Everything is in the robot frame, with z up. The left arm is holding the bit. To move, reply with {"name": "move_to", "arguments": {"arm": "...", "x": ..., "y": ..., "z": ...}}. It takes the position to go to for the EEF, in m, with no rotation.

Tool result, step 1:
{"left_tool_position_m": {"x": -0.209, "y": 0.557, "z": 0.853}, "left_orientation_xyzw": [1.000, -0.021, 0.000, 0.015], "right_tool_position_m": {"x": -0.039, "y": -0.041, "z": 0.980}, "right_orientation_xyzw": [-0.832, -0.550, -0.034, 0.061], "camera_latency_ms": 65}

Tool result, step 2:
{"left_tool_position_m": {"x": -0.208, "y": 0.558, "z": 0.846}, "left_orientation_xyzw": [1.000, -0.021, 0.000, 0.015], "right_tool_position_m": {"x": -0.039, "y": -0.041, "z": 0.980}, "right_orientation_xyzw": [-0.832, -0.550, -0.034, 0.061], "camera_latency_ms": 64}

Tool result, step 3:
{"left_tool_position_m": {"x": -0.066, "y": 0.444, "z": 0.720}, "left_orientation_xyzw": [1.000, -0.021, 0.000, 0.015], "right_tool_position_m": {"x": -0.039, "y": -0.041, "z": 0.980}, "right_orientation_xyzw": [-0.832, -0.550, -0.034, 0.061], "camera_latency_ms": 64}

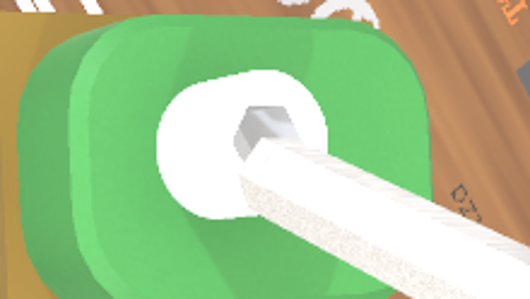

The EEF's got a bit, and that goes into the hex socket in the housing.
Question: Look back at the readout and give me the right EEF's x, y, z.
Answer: {"x": -0.039, "y": -0.041, "z": 0.980}
